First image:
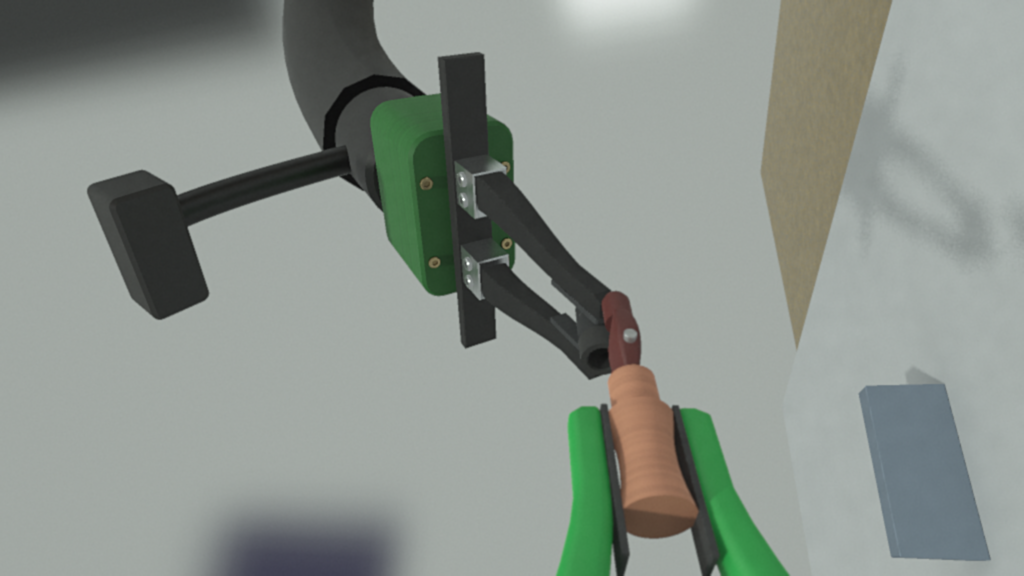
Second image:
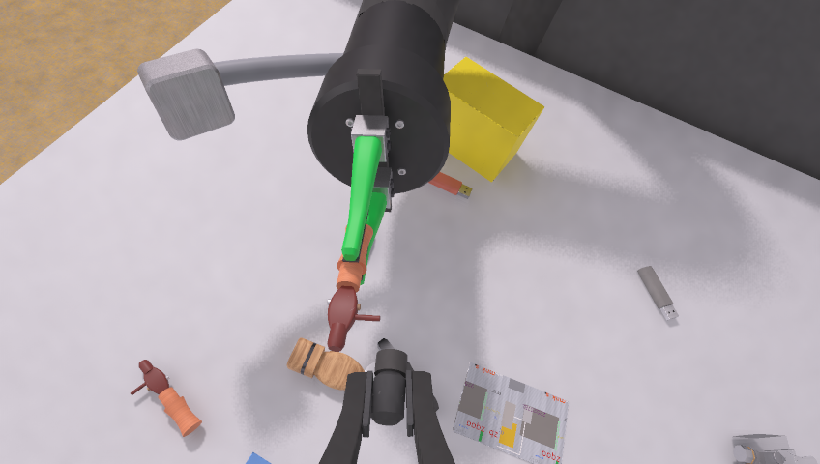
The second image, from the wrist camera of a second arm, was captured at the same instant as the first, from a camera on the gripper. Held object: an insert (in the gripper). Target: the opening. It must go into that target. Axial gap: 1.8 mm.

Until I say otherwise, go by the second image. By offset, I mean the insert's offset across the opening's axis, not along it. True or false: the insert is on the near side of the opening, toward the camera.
False

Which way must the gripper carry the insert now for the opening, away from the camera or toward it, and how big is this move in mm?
Toward the camera, 4.1 mm.

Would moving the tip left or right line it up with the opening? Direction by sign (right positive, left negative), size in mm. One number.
21.9

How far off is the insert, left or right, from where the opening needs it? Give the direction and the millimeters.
21.9 mm left
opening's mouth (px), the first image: [602, 359]
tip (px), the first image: [614, 298]
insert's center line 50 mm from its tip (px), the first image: [649, 470]
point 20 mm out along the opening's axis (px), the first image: [610, 415]
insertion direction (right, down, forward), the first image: [0.02, -0.59, 0.81]
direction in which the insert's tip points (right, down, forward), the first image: [0.01, -0.61, 0.79]
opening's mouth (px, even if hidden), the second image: [392, 355]
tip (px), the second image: [335, 349]
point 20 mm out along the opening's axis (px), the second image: [395, 308]
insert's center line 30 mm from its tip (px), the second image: [348, 283]
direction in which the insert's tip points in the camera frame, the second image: [-0.08, 0.77, -0.64]
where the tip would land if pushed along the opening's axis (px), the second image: [334, 353]
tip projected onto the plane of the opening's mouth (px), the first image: [614, 294]

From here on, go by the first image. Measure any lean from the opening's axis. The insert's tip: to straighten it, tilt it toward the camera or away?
Away, by 1.6°.

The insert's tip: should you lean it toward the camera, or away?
away
